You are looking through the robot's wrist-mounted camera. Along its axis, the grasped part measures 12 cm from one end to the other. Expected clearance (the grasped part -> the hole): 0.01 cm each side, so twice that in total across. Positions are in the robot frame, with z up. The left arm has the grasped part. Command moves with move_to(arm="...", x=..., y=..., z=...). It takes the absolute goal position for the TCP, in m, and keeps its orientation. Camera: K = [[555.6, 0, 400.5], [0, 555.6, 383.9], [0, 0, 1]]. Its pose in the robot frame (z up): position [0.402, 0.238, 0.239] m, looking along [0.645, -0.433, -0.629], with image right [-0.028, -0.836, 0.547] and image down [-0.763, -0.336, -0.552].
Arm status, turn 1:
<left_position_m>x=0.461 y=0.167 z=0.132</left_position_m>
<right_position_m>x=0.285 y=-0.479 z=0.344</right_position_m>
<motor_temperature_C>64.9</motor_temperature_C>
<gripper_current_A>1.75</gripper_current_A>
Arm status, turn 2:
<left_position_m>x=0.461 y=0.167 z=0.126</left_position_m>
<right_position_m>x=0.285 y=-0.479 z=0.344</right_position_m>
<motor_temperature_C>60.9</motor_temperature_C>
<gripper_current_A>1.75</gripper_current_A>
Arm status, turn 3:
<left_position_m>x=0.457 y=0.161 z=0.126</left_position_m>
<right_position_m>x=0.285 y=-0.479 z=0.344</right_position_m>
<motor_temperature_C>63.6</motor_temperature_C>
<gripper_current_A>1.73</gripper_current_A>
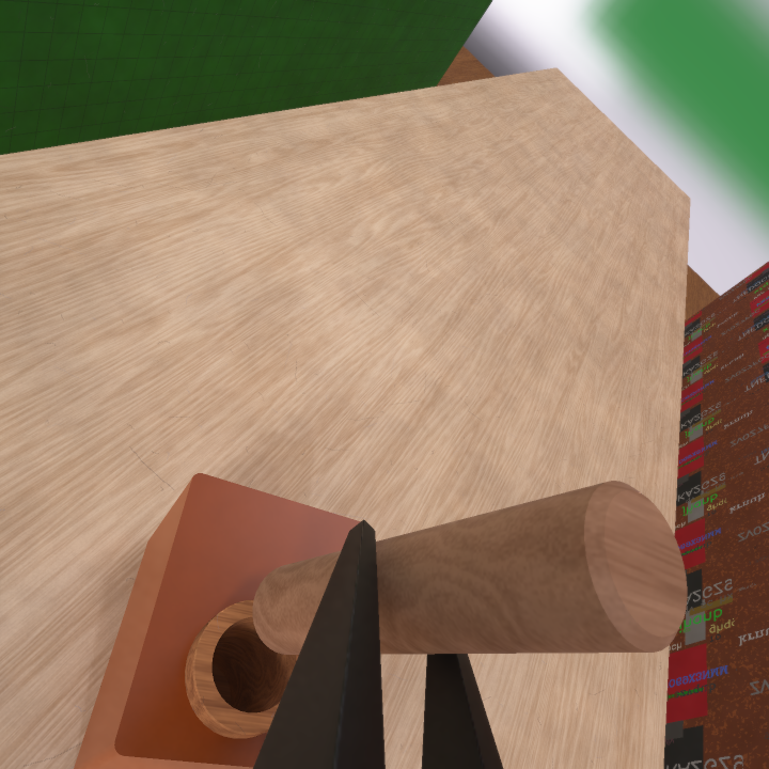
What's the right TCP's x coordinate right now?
0.285
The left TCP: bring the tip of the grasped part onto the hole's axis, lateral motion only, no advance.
move_to(arm="left", x=0.443, y=0.167, z=0.126)
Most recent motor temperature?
63.6 C
